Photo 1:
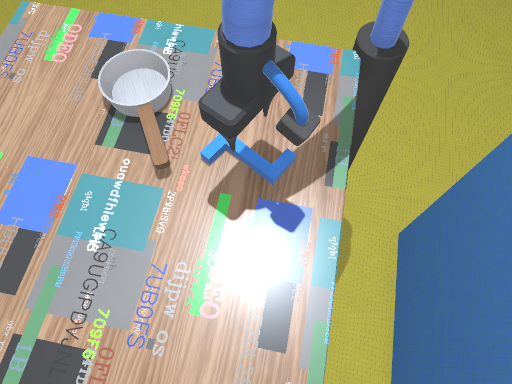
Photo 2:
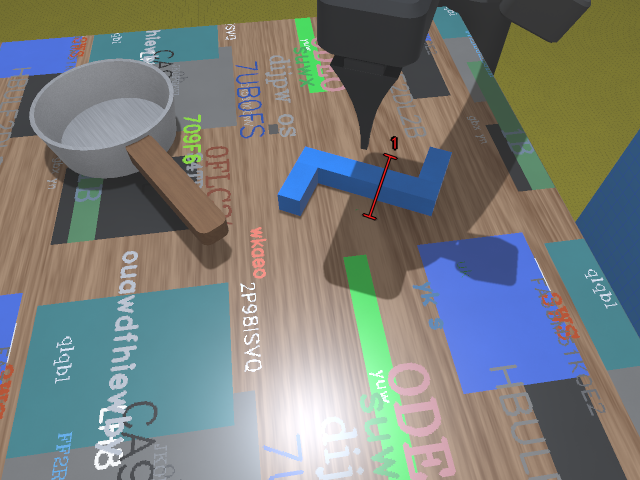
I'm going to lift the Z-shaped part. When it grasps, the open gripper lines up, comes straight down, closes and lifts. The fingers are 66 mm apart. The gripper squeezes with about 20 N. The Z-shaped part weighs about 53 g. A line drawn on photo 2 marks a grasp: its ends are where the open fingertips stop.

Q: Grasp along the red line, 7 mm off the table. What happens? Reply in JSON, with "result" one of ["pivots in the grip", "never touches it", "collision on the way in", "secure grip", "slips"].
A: {"result": "secure grip"}
